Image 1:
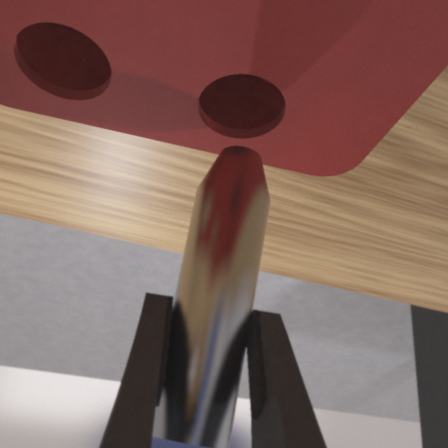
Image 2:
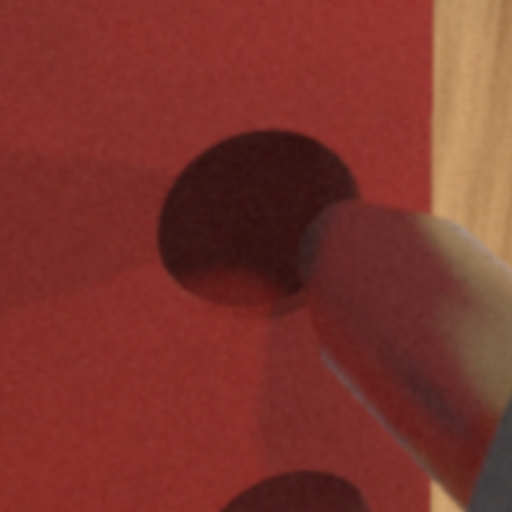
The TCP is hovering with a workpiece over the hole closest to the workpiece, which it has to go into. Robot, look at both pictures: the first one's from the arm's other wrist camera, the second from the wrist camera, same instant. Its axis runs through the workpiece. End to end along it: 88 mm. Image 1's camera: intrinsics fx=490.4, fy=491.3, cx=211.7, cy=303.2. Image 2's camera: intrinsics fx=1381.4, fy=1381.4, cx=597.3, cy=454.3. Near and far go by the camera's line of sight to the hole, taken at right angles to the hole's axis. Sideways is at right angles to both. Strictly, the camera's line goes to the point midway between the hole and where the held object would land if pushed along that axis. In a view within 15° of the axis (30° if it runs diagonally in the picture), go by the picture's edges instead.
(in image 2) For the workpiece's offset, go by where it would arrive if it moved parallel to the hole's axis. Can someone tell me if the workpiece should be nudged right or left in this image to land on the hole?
It should be nudged left.
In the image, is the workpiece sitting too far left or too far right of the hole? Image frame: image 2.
Right
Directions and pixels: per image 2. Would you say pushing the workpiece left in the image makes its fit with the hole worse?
No
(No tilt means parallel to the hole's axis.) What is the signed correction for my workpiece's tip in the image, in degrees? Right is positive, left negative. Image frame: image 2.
6°
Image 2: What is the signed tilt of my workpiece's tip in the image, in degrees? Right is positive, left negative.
-6°
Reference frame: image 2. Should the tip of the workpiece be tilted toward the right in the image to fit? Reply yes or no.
yes
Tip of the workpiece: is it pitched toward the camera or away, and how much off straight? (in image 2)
Toward, 8°
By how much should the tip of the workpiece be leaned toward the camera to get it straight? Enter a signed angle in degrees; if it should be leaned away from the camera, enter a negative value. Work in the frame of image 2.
-8°
